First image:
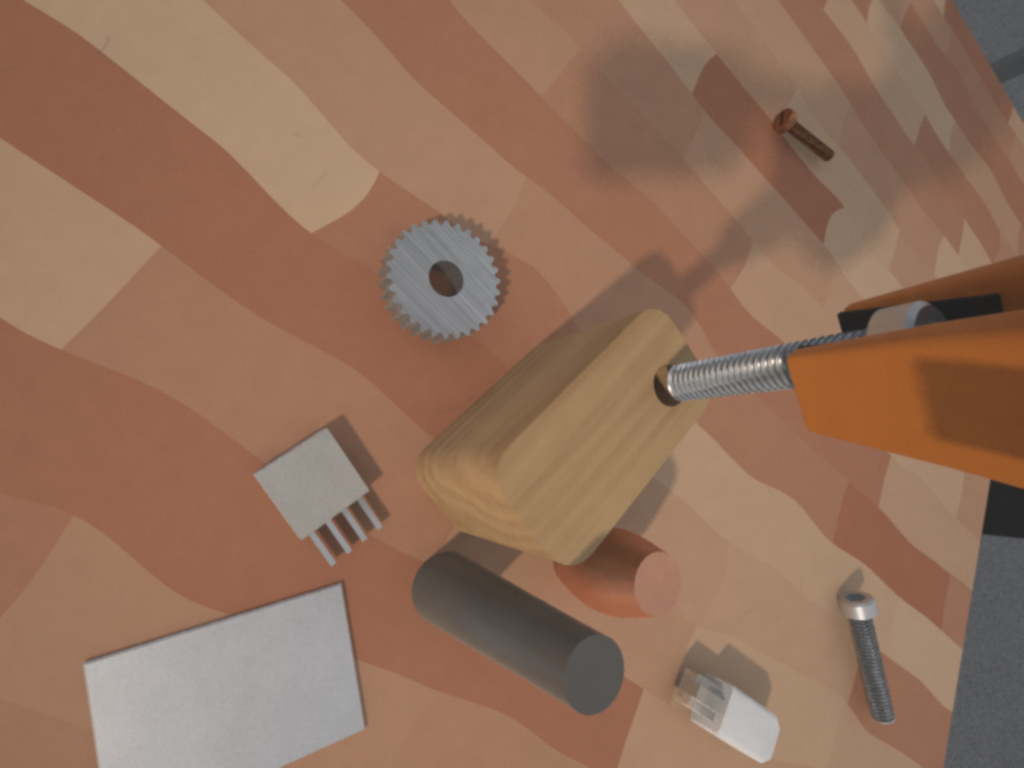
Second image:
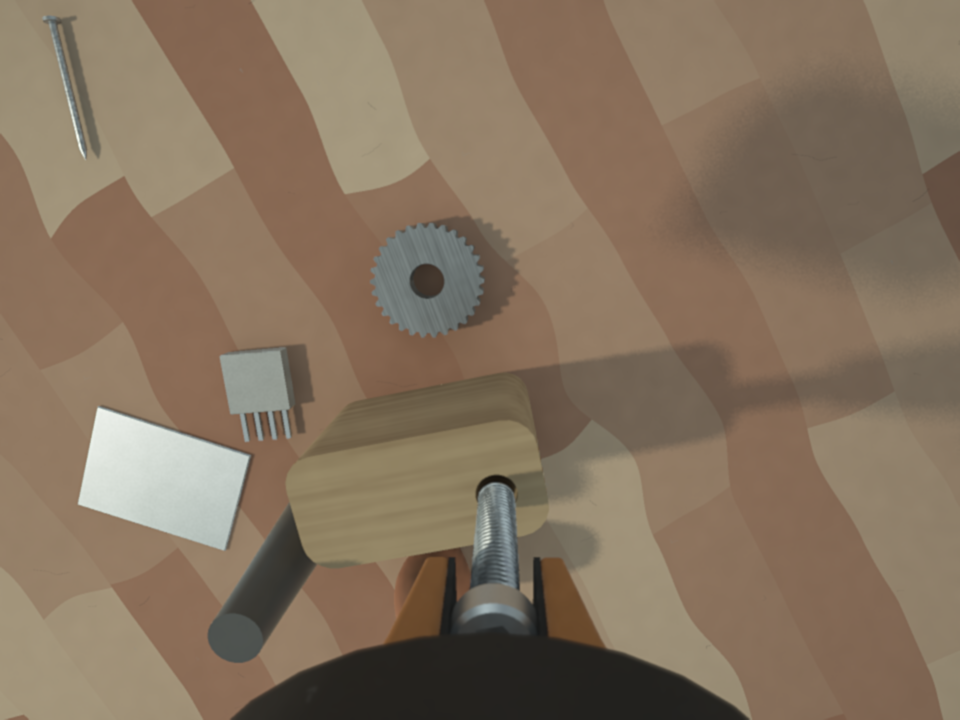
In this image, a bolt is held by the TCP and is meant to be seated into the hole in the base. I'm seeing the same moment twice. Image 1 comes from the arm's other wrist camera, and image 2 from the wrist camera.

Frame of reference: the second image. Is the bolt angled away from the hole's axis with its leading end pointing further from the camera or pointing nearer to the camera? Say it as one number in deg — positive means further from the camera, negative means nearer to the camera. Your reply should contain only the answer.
0

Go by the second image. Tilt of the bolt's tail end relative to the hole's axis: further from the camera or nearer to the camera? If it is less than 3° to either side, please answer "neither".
neither

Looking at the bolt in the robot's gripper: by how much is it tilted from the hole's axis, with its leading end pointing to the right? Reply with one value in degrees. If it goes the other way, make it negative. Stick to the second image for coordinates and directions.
0

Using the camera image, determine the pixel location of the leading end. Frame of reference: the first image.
(679,382)

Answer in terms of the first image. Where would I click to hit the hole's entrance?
(669,385)

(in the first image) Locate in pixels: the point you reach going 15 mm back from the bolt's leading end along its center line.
(726,375)

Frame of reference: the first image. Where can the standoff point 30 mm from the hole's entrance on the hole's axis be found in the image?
(769,370)

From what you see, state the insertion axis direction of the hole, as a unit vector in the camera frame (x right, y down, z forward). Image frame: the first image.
[-0.48, 0.11, 0.87]

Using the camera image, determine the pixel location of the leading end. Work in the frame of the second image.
(496,499)

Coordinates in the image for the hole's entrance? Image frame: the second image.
(496,494)

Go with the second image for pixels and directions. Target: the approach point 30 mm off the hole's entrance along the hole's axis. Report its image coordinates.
(496,552)

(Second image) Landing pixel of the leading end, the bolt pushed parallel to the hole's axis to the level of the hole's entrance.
(496,493)

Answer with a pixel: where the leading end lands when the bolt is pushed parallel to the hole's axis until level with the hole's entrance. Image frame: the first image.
(669,384)

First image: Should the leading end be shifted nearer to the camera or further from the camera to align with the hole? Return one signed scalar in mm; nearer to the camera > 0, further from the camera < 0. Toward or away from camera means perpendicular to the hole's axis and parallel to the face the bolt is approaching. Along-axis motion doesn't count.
-0.1
